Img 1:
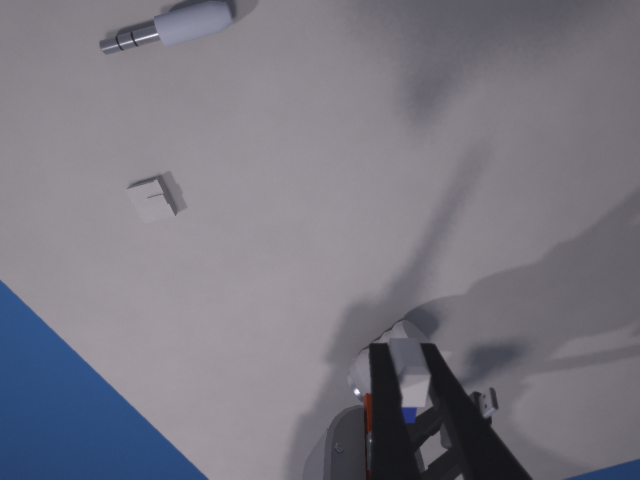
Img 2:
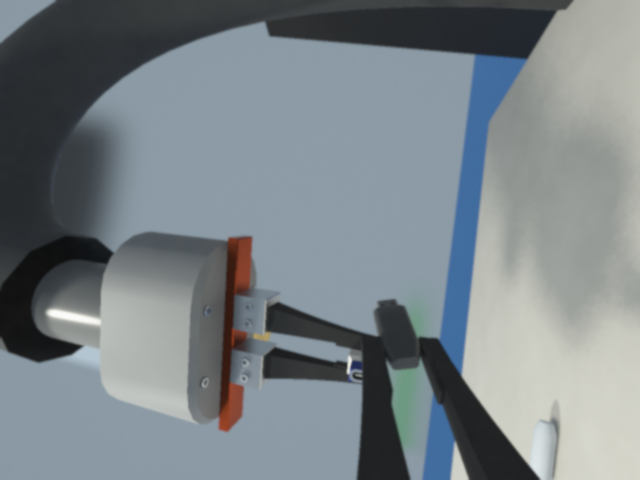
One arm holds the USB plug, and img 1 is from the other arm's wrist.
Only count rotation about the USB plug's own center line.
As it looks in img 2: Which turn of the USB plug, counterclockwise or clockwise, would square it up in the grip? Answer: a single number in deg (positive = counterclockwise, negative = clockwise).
-9.0
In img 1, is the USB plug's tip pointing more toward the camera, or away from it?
Toward
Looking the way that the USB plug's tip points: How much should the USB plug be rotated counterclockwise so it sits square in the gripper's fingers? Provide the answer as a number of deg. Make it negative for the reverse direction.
-9.0
